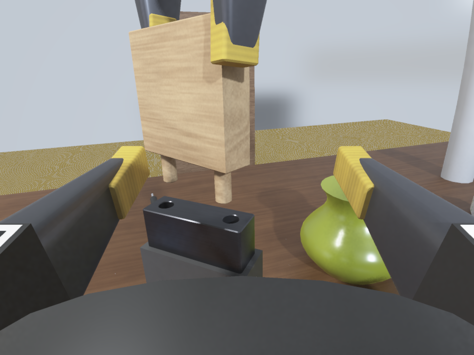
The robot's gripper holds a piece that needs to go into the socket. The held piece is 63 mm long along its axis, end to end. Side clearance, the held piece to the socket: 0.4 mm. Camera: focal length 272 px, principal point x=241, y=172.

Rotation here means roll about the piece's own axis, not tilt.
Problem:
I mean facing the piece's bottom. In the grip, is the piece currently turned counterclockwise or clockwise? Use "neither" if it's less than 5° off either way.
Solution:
Clockwise
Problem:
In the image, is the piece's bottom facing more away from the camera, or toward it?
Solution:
Away
